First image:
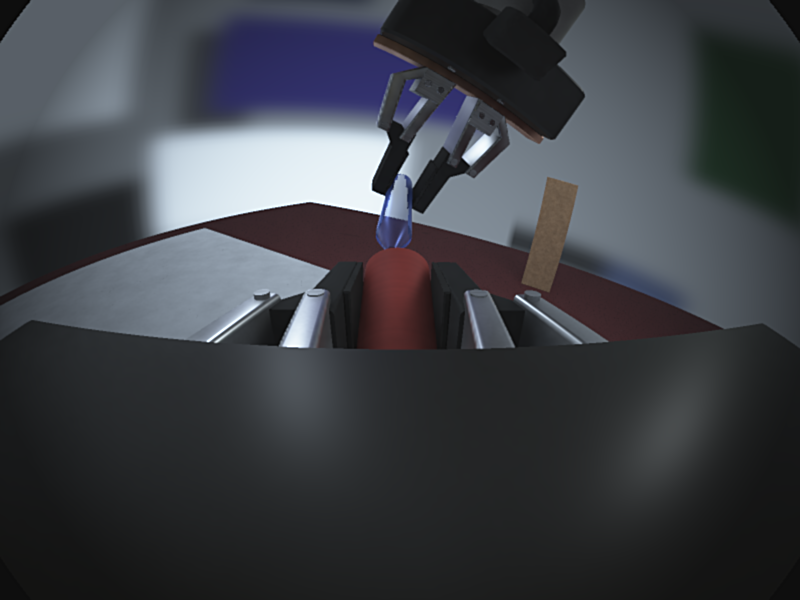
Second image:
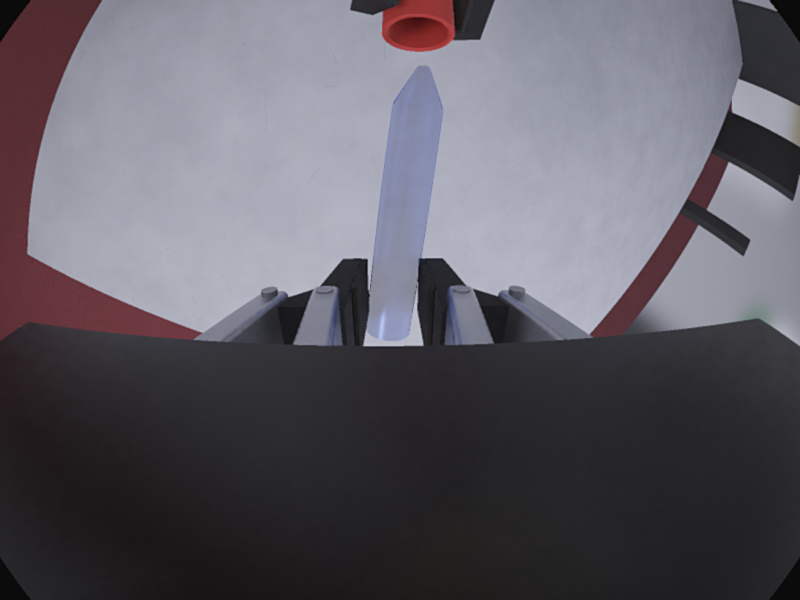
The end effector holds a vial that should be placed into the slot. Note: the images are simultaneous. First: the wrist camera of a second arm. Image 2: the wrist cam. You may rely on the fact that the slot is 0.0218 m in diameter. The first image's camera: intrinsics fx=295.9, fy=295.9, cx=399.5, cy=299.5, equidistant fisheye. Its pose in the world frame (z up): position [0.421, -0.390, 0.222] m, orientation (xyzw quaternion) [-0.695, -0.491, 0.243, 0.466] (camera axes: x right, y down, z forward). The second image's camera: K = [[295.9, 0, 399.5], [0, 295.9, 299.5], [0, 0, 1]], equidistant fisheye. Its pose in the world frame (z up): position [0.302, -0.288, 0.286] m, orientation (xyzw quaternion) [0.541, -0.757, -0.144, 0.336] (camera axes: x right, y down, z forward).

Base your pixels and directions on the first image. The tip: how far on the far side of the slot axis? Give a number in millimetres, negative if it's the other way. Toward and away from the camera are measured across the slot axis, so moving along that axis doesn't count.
0.4
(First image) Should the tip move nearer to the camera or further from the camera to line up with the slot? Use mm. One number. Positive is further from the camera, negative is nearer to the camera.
-0.4
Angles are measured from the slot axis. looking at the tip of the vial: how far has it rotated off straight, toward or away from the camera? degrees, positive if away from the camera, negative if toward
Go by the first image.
-9.4°
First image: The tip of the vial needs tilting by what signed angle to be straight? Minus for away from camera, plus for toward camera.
-9.4°
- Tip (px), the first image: [391, 250]
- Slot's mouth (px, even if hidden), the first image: [397, 272]
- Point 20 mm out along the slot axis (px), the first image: [397, 242]
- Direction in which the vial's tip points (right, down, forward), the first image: [-0.04, 0.63, -0.78]
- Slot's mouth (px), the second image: [418, 35]
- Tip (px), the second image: [423, 67]
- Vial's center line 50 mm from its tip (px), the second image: [405, 198]
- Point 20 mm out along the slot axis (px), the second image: [418, 78]
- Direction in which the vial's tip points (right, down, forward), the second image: [0.13, -0.92, -0.37]
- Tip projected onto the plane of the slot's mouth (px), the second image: [423, 37]
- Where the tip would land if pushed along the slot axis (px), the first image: [391, 272]
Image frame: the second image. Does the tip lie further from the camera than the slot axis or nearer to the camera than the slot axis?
Further
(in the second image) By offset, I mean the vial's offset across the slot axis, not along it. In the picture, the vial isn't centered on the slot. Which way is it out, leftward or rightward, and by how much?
Rightward, 1.9 mm
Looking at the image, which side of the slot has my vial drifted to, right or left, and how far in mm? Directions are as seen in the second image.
Right, 1.9 mm
